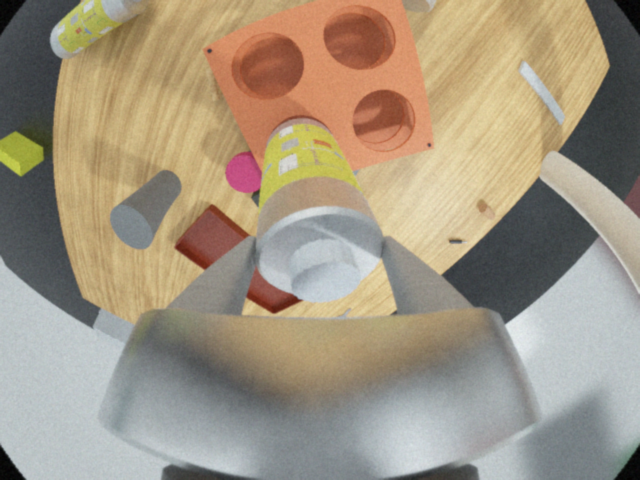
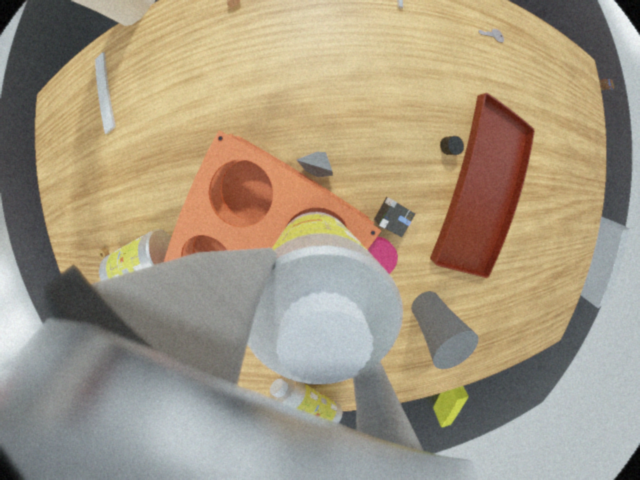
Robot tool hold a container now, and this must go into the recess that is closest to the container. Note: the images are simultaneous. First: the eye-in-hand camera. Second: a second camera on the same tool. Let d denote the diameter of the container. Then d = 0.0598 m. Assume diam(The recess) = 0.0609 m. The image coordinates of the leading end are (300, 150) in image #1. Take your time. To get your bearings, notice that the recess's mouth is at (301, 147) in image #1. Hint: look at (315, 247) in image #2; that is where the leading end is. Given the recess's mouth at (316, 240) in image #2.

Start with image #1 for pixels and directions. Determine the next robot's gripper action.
Tilt the container's tail end 5° to the left and 5° nearer to the camera, pivoting on its leading end. Move the container 1 mm further from the camera. Then push it straight in.
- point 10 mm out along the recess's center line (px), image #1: (301, 150)
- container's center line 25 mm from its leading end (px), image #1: (303, 163)
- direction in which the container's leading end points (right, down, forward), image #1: [-0.14, -0.71, 0.69]
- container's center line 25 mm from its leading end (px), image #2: (316, 255)
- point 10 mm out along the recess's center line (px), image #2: (316, 244)
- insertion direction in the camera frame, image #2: [-0.02, -0.33, 0.95]
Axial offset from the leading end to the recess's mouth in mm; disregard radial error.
Hard to tell from this far: probably 1 to 24 mm. A closer look would settle it.
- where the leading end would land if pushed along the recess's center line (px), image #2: (315, 241)
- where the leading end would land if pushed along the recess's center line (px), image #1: (301, 145)
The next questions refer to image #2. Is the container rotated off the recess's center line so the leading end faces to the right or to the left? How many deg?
left, 1°
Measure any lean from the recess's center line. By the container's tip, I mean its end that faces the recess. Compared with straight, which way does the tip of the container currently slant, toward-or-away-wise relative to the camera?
Away from the camera
